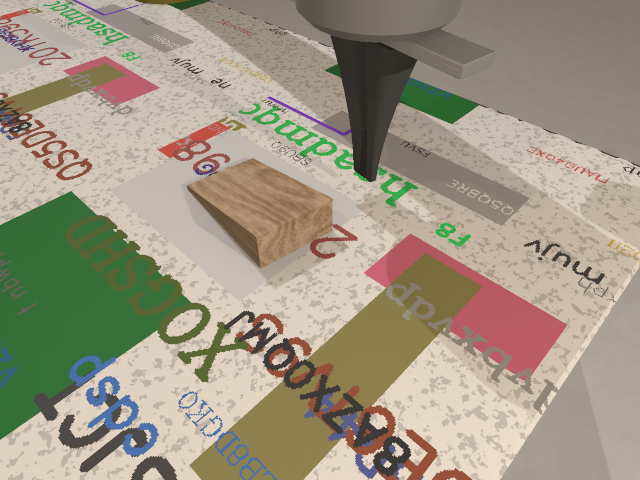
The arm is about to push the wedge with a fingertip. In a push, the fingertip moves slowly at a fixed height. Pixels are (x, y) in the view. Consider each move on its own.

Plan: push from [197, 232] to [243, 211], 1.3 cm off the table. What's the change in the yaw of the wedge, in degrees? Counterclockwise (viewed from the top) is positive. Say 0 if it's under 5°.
0

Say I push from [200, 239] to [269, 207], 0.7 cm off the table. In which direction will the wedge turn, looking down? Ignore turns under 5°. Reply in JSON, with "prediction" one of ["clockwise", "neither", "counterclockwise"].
{"prediction": "neither"}

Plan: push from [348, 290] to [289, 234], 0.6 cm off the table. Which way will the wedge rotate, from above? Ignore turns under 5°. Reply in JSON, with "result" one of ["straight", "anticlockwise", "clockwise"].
{"result": "straight"}

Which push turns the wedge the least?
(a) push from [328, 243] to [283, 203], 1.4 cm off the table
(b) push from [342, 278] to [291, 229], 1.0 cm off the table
(b)

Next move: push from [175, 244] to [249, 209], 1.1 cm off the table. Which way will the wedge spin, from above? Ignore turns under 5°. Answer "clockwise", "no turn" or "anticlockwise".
no turn

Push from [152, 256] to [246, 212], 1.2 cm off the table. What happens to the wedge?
It slides along with almost no turn.

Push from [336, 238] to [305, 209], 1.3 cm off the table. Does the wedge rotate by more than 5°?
Yes.

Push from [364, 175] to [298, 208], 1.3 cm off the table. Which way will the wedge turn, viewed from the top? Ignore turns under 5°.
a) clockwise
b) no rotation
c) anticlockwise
a

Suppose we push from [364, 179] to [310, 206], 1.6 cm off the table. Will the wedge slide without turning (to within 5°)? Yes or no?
No

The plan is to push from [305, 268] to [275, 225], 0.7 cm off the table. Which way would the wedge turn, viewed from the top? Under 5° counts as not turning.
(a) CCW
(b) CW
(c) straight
c
